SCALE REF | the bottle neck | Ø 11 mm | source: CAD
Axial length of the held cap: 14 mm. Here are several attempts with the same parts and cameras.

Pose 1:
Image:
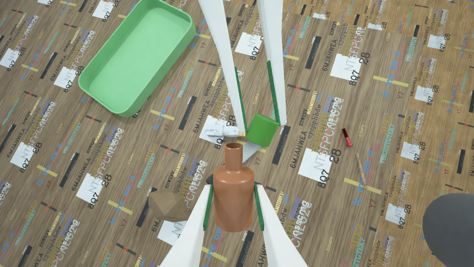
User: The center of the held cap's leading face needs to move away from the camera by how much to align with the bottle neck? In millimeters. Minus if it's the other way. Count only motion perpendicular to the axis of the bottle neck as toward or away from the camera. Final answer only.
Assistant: -0.9

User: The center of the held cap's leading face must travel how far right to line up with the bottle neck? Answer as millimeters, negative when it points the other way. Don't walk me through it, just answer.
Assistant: -14.0

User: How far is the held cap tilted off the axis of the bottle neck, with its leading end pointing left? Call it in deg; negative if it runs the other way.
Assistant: 21
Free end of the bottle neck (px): [233, 145]
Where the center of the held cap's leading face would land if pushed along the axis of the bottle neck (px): [257, 145]

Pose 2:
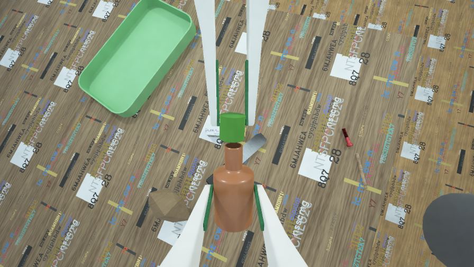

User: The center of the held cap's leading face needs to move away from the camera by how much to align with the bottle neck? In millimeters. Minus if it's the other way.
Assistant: -2.6

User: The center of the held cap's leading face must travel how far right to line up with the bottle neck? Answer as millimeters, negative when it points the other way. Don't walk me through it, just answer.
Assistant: 1.1

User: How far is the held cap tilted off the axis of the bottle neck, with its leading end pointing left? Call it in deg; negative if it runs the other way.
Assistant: 2
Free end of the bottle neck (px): [233, 145]
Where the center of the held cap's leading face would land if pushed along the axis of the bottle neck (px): [231, 143]

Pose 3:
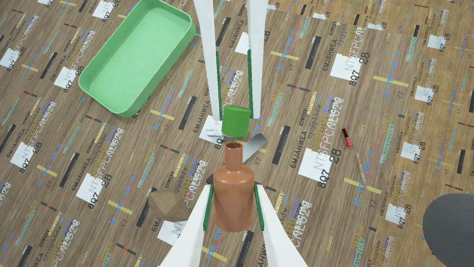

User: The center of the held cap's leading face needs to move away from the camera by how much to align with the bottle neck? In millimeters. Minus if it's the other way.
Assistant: 1.7

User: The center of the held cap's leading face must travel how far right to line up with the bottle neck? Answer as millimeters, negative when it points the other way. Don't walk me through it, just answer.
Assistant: -0.3

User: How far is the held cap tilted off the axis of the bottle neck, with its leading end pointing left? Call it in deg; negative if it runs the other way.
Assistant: 8
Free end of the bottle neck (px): [233, 145]
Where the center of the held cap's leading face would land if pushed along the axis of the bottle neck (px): [234, 146]

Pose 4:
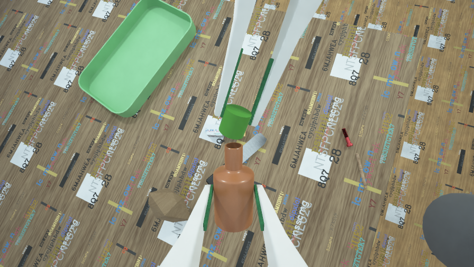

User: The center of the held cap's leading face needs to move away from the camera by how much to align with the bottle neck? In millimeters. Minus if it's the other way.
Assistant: 0.4

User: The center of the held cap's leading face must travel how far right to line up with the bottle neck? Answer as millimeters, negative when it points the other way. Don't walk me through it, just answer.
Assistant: 1.5

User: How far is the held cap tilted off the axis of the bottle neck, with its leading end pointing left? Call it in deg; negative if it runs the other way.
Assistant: 18
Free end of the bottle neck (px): [233, 145]
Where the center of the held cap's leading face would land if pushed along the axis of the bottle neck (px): [231, 145]
